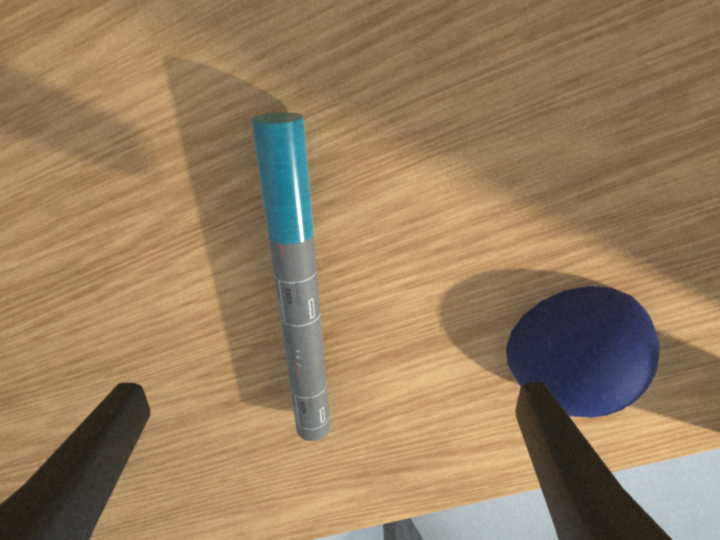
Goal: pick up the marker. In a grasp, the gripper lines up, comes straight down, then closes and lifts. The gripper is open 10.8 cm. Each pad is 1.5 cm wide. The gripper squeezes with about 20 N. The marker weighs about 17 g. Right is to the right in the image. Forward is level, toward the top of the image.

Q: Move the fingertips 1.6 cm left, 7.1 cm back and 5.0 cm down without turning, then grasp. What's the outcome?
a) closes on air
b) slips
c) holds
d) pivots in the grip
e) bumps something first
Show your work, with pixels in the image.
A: Open fingertips: (192, 426) and (424, 426)
Their height above the table: 0.8 cm
Way in: clear.
The fingers overlap it by 0.8 cm from their tips.
Width at the pads: 1.5 cm
Once gripped, the pads press on it about 5° from head-on.
Weight: about 17 g
Center of mass: (299, 302), 6.8 cm horizontally from the middle of where it's gripped
The pads can hold that.
Answer: c

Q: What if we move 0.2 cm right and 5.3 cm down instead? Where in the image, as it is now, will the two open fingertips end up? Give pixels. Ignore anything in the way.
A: (207, 297) and (483, 296)

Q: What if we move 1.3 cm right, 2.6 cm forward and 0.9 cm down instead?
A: (184, 307) and (572, 306)

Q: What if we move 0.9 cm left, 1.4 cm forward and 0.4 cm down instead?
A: (108, 351) and (489, 351)
